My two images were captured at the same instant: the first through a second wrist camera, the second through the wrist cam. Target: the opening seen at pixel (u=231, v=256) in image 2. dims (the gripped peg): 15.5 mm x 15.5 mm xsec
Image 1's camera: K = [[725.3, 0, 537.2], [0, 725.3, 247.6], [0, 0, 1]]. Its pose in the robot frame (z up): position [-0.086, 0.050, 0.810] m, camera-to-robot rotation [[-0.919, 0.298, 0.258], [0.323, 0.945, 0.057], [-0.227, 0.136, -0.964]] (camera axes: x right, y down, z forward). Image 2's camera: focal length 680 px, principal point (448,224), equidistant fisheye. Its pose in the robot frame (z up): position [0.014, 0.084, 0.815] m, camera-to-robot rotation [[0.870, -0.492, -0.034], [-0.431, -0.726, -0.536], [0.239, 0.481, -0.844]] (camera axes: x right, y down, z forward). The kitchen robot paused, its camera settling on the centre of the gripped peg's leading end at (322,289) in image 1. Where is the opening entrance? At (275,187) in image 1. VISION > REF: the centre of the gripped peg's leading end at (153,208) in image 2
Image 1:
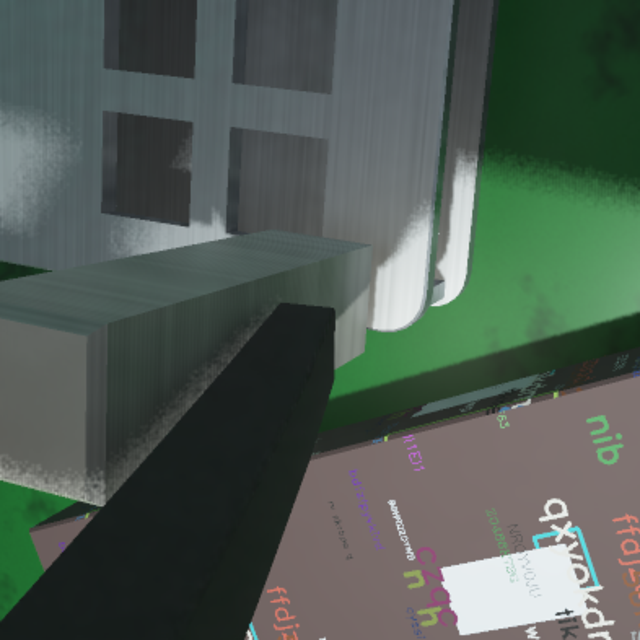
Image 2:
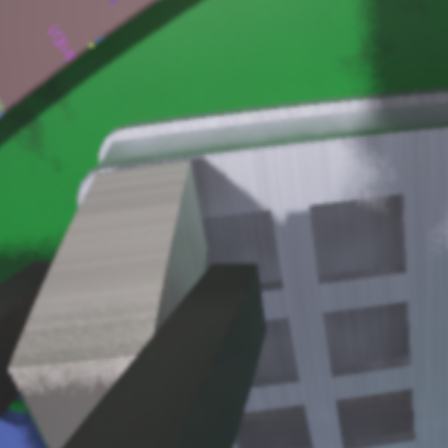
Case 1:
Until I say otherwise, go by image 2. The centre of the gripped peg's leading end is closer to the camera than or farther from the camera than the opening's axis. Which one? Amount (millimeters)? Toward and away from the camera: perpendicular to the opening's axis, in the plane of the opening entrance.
Closer, 8.7 mm

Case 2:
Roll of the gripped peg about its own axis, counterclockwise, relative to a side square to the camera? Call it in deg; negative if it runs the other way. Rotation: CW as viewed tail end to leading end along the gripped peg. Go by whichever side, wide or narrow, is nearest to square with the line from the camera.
27

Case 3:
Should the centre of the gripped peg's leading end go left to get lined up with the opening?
No

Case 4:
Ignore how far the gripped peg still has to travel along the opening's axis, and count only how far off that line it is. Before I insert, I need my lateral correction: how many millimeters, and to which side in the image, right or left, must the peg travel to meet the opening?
14.5 mm, right
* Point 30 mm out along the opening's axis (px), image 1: (117,202)
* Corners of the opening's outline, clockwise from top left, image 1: (230,126), (328,139), (321,248), (225,233)
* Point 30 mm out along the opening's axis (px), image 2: (226,371)
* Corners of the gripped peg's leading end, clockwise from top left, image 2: (104,175), (186,164), (200,239), (123,249)
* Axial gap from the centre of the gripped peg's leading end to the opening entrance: 3.9 mm
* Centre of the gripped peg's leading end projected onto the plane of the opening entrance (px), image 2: (156,197)
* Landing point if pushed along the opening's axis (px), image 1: (335,284)
